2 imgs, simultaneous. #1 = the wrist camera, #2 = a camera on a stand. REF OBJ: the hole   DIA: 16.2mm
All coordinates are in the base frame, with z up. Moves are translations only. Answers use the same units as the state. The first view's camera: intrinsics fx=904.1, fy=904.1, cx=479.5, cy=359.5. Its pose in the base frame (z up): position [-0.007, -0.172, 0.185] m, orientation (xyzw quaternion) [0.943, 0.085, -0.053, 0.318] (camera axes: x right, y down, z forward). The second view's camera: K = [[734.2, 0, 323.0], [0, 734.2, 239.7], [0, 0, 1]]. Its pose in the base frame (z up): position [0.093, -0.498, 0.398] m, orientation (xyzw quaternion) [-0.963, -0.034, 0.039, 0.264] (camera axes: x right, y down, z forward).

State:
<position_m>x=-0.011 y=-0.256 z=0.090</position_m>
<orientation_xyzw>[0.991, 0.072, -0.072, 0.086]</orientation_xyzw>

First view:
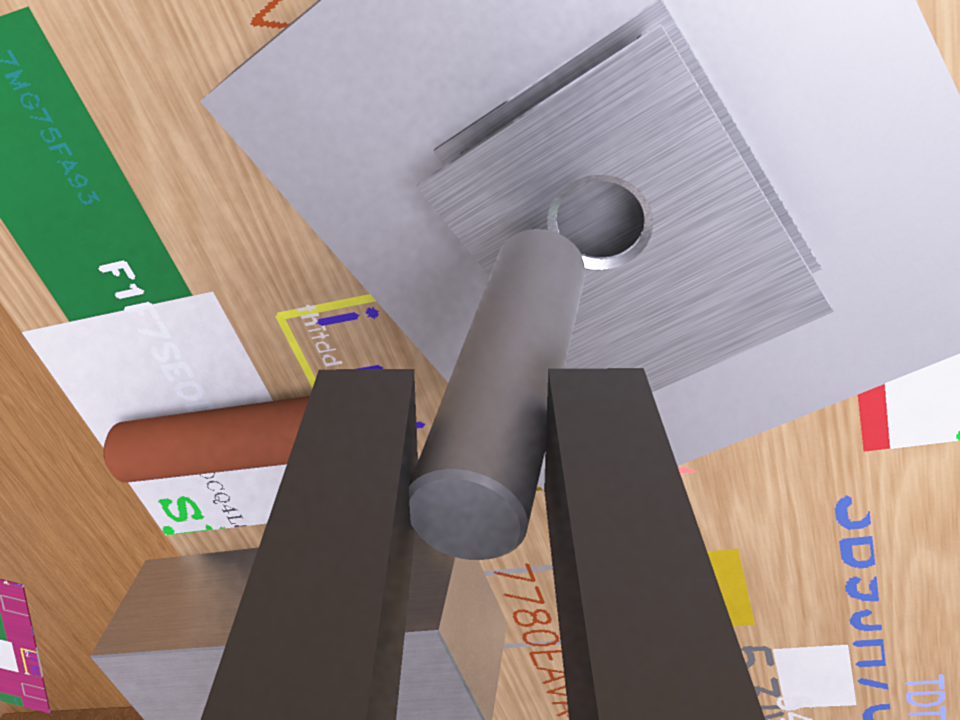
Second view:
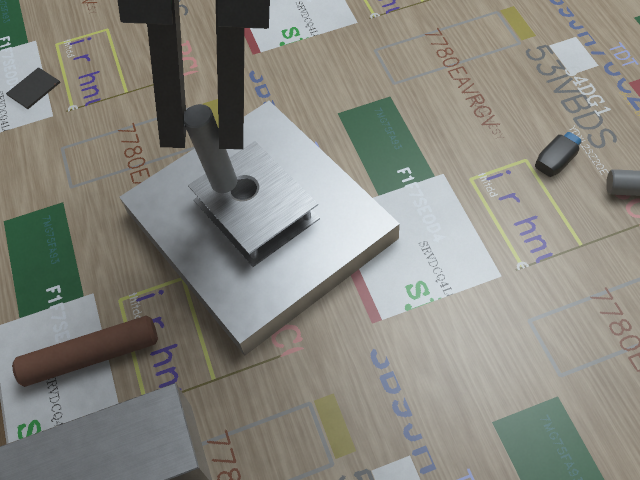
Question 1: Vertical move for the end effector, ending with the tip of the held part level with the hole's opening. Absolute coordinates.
x=-0.011 y=-0.256 z=0.079

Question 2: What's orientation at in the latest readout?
[0.991, 0.072, -0.072, 0.086]
